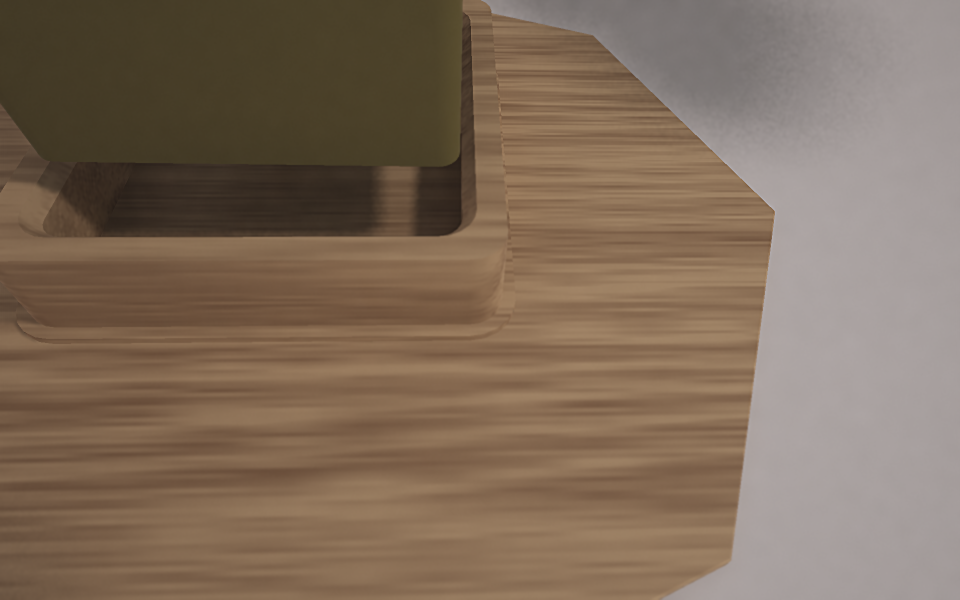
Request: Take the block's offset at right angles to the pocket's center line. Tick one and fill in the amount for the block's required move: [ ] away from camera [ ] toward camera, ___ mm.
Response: Toward camera, 5.8 mm
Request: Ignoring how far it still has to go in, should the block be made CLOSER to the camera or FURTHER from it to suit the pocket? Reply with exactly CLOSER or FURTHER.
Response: CLOSER
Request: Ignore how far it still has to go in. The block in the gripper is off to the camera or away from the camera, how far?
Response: Away from the camera, 5.8 mm.
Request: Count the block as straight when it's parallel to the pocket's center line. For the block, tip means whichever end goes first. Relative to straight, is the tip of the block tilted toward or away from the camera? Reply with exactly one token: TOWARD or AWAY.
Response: AWAY
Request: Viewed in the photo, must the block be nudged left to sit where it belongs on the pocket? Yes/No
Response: Yes
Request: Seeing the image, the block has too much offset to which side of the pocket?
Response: The right
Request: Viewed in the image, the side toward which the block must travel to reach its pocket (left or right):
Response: Left
